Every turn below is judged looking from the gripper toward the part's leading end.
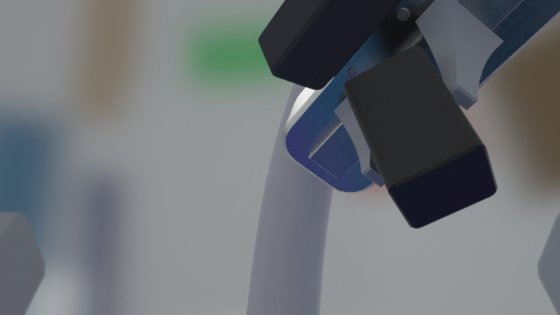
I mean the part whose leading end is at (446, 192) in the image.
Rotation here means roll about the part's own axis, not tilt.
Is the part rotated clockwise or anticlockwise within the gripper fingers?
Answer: Anticlockwise
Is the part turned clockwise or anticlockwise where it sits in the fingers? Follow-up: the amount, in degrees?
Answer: Anticlockwise, 27 degrees
